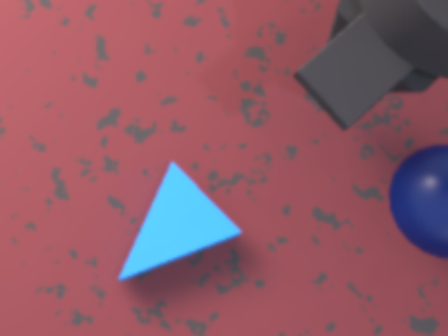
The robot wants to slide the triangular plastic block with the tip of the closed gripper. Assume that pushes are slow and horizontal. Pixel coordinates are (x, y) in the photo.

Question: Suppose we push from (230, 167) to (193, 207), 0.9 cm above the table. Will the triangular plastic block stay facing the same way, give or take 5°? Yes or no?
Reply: Yes
